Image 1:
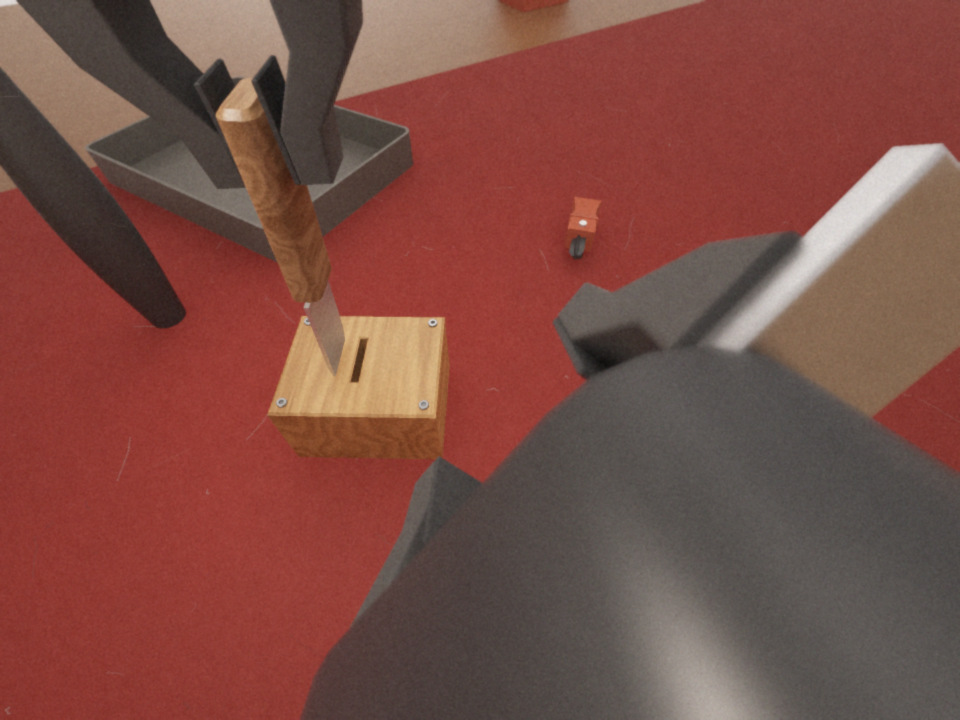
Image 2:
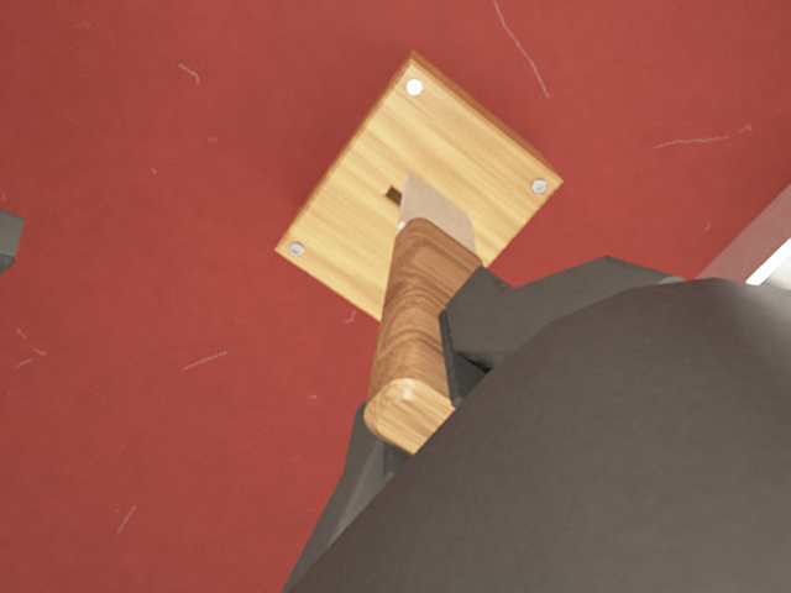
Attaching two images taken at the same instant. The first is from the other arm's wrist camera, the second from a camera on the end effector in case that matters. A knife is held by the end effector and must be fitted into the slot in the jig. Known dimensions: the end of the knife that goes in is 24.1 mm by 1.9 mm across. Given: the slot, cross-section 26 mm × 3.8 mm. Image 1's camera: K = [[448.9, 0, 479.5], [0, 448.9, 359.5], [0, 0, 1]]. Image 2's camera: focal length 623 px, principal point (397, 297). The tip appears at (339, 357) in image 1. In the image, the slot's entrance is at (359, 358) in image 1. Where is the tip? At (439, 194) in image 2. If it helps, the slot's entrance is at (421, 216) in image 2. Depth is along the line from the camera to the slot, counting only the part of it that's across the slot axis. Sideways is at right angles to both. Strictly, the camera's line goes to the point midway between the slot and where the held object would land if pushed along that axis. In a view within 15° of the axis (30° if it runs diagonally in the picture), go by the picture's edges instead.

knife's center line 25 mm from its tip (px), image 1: (327, 322)
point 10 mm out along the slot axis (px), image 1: (354, 345)
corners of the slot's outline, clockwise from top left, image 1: (360, 337), (367, 337), (358, 381), (349, 381)
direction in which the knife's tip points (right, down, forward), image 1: [-0.04, 0.60, 0.80]
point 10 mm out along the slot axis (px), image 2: (420, 226)
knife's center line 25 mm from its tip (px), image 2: (439, 222)
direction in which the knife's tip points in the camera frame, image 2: [0.06, -0.45, 0.89]
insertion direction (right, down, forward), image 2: [0.04, -0.42, 0.90]
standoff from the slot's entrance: 0.8 mm
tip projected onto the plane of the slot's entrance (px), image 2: (439, 193)
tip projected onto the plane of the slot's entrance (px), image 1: (340, 358)
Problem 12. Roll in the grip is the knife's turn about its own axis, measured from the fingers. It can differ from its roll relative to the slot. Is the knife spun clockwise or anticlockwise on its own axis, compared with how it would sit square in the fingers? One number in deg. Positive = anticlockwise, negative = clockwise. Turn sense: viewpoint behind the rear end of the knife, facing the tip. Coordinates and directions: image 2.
0
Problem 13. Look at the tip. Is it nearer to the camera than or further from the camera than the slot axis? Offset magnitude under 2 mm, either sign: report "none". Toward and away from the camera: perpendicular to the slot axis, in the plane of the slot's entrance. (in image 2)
nearer
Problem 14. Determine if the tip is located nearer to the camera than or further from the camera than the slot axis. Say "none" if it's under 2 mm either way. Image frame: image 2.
nearer
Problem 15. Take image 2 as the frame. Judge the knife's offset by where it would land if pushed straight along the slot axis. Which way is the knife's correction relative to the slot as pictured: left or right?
Left
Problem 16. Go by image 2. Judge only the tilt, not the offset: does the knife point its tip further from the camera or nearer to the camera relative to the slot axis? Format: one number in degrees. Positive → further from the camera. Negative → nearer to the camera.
-2
